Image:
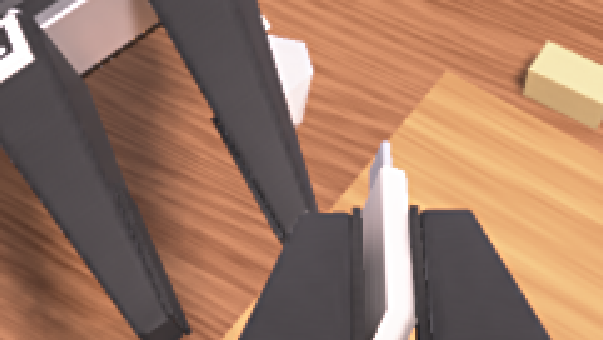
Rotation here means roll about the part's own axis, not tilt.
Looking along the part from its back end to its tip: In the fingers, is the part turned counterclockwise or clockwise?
clockwise
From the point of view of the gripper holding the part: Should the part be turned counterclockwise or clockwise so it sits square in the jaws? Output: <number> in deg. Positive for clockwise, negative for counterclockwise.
-23
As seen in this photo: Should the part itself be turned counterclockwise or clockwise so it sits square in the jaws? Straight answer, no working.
counterclockwise
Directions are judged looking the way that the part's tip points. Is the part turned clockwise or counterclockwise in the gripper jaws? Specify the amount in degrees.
23 degrees clockwise
